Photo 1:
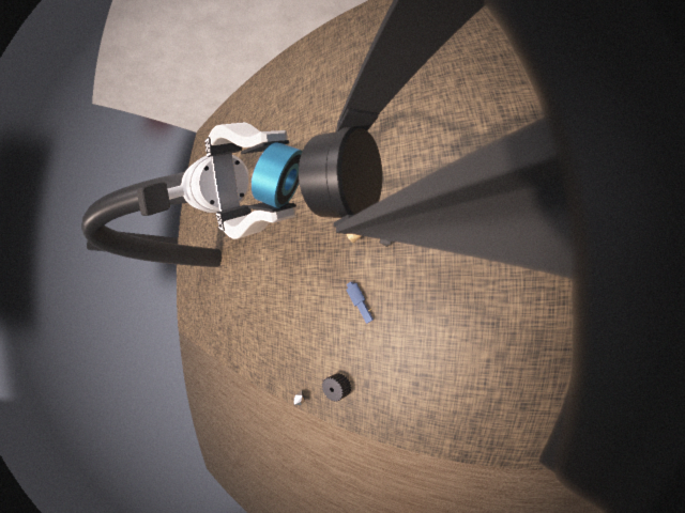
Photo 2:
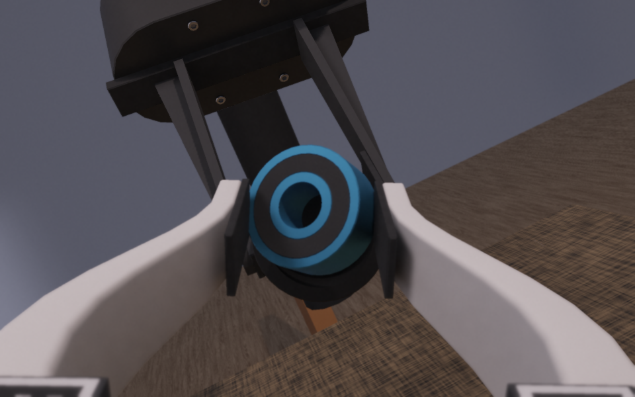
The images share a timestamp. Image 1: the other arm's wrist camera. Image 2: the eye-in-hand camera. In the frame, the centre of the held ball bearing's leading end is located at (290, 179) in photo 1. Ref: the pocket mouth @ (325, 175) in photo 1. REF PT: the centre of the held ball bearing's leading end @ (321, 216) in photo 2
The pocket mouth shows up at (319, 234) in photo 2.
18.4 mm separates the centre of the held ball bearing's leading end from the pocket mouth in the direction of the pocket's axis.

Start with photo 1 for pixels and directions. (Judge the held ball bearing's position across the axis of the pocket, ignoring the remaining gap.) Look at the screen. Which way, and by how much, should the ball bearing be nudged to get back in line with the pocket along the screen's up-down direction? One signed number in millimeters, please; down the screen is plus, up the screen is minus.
-1 mm
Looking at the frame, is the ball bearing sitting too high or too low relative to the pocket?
Too low
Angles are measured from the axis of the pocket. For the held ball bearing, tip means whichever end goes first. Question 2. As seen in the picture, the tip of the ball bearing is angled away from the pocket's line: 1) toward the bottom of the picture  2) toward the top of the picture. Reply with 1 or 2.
1
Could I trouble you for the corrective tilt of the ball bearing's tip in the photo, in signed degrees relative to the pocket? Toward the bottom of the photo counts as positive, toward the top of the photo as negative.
-24°
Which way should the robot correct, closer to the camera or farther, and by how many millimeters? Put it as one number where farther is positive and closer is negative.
+8 mm
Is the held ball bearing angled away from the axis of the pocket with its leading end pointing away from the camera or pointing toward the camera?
Away
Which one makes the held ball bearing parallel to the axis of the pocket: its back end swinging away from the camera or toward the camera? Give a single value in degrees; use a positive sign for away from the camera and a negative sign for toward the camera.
21
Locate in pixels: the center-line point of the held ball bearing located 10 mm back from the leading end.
(275, 174)
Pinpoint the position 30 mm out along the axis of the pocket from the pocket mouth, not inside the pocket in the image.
(285, 178)
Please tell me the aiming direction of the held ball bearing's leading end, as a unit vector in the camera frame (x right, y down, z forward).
[0.92, 0.40, -0.03]
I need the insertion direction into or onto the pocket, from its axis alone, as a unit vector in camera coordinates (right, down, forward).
[0.86, 0.13, -0.49]
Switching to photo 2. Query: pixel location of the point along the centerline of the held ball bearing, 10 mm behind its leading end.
(307, 208)
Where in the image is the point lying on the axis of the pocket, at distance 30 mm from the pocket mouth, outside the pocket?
(321, 248)
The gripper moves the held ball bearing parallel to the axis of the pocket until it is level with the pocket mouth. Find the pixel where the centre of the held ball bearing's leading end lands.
(321, 210)
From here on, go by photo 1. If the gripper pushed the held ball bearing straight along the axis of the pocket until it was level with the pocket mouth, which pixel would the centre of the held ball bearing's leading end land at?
(316, 177)
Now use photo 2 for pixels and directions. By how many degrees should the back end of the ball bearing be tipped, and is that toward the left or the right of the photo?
25°, toward the right.
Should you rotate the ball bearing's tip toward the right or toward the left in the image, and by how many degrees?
Toward the left, 25°
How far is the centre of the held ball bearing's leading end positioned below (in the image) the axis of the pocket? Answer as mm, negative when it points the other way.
-8
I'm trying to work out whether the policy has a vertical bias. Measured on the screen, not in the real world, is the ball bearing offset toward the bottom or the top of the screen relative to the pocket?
Top
